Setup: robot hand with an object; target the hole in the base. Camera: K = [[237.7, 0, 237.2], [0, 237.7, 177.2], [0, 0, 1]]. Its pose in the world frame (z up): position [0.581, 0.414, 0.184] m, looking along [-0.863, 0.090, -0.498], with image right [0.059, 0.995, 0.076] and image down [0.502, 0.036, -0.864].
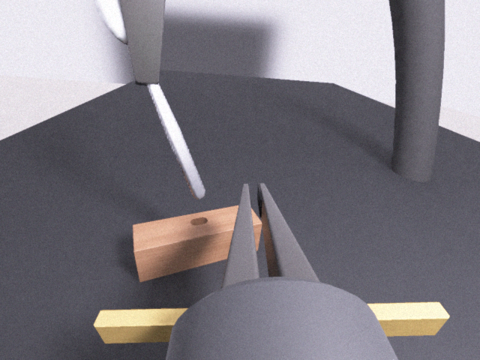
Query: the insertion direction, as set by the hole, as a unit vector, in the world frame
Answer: [0.00, 0.00, -1.00]

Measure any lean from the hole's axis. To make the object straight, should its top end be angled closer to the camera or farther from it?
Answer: It should be angled closer to the camera.

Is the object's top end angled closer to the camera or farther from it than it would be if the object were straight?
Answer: It's angled farther from the camera.

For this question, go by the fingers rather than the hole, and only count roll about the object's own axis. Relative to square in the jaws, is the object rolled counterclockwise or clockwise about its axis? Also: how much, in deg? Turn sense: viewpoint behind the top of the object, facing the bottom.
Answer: Can't tell exactly from this view: somewhere between 3 deg clockwise and 26 deg counterclockwise. A closer look or another angle would help.

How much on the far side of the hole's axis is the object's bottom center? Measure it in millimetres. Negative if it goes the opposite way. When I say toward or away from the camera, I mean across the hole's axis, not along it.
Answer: -5.3

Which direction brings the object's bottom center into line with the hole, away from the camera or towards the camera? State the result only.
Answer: Away

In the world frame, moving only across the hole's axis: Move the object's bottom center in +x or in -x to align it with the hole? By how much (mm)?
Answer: -x, 5.2 mm

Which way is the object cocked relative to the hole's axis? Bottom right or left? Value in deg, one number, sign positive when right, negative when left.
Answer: 21

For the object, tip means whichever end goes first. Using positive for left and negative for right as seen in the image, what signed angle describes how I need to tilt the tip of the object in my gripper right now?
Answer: 21°

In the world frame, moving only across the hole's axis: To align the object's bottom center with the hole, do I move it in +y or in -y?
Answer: -y

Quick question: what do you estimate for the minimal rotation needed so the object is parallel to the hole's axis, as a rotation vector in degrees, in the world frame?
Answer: [-21, 7, 0]

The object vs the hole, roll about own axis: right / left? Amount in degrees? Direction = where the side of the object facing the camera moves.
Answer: Can't tell exactly from this view: somewhere between 0 deg and 29 deg right. A closer look or another angle would help.

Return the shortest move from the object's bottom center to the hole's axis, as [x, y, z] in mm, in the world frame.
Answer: [-5.2, -2.0, 0.0]

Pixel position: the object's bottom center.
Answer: (200, 197)

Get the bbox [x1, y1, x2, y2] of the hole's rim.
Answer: [190, 217, 207, 225]

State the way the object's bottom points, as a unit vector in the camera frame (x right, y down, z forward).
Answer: [0.30, 0.87, 0.39]

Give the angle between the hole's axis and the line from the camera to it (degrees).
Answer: 50 deg

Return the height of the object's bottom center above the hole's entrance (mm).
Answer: 30.6 mm

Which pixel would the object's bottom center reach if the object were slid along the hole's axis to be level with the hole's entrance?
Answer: (200, 225)

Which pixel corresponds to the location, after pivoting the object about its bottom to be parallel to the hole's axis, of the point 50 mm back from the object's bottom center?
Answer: (200, 141)
